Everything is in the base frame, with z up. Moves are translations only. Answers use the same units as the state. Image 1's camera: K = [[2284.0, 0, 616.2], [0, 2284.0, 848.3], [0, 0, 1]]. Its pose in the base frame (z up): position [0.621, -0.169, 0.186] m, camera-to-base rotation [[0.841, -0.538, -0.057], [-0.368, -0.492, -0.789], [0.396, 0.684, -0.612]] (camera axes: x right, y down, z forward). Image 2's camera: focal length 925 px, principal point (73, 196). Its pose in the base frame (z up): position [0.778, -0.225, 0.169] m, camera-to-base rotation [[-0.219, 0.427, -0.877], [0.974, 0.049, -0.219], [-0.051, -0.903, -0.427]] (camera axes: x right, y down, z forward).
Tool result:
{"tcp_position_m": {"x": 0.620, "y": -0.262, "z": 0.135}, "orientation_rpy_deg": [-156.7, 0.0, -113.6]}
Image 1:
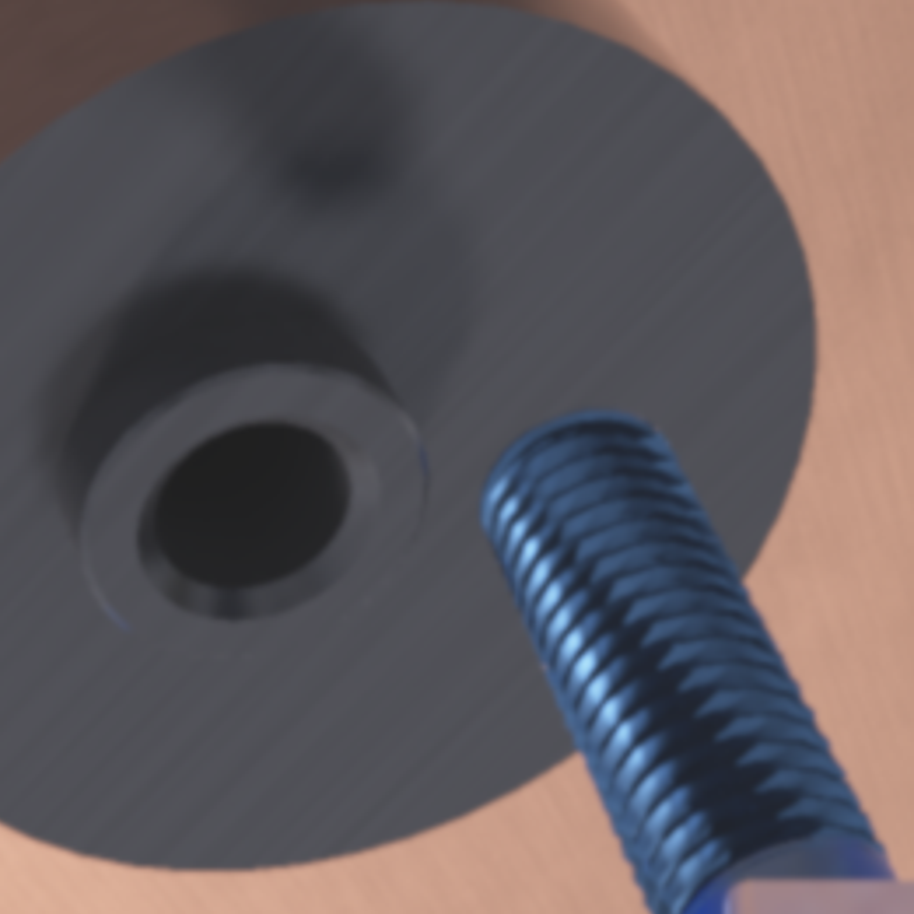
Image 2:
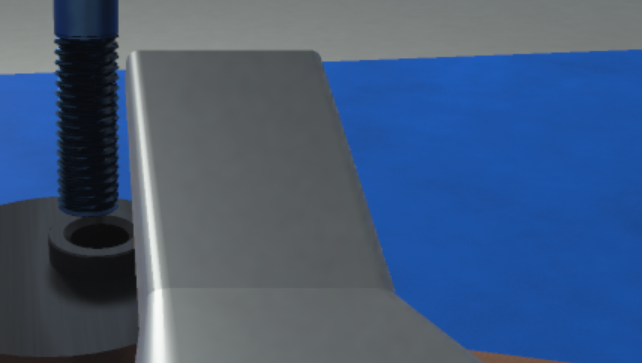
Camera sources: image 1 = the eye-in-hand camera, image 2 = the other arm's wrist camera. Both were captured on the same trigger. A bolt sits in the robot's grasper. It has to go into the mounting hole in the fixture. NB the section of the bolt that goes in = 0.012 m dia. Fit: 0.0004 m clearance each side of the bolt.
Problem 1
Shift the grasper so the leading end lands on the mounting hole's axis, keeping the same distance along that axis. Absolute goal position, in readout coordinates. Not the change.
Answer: {"x": 0.602, "y": -0.264, "z": 0.135}
